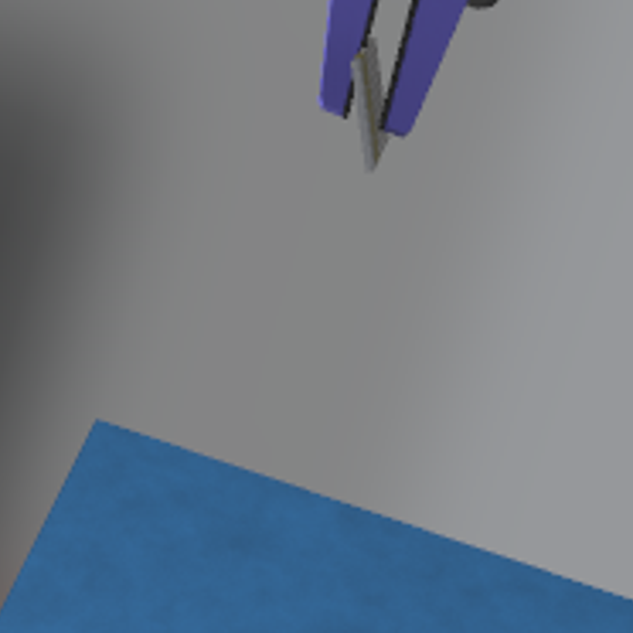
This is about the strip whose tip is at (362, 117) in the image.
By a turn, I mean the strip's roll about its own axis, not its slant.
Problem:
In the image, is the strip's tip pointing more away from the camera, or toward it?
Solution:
toward
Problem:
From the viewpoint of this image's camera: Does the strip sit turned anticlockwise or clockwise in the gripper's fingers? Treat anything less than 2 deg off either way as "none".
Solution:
anticlockwise
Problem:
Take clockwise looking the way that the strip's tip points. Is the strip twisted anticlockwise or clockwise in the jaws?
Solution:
clockwise
